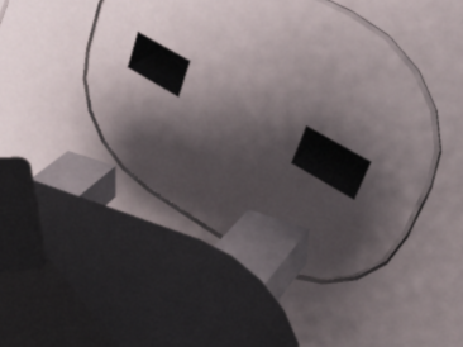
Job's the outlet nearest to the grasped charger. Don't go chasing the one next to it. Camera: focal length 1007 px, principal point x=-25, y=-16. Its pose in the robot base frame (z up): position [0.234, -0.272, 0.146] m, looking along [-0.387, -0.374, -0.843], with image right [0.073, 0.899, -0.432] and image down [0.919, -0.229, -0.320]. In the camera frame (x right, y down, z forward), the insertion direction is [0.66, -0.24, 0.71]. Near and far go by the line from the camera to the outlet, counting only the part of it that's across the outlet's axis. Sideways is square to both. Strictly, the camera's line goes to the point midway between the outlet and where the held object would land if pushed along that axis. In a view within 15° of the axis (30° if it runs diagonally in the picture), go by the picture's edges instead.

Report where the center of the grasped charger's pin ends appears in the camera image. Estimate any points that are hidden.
x=180, y=200
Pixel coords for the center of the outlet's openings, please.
x=239, y=110
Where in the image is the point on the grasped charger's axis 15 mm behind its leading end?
x=107, y=271
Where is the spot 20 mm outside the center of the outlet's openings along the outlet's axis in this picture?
x=141, y=179
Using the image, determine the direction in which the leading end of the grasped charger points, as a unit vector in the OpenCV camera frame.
[0.62, -0.30, 0.72]
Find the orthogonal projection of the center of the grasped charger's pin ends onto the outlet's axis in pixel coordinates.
x=195, y=141
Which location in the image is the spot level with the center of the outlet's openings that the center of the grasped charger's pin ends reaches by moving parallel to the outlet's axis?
x=224, y=167
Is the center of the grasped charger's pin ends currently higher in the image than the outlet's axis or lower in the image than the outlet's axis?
Lower
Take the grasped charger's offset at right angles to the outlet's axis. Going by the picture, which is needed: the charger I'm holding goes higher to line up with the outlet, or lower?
higher
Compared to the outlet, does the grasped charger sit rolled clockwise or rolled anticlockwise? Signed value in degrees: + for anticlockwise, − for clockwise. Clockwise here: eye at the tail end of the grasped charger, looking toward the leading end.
+15
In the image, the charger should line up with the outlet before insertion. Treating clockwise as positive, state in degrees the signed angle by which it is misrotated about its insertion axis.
-15°
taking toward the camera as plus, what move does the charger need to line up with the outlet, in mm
+6 mm
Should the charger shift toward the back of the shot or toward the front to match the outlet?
Toward the front
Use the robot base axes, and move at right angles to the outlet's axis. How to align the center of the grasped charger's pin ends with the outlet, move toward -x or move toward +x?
-x
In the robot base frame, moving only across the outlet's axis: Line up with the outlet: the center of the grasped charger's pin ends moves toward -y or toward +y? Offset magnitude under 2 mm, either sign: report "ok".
+y
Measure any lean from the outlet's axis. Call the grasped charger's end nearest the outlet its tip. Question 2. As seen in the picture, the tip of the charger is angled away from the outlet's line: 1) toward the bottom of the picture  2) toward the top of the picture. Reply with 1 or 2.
2
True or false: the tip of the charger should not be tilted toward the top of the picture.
True
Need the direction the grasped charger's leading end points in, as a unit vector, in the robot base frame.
[-0.51, 0.36, -0.78]
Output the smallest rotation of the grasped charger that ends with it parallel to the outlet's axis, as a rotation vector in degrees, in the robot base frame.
[1, -3, -2]
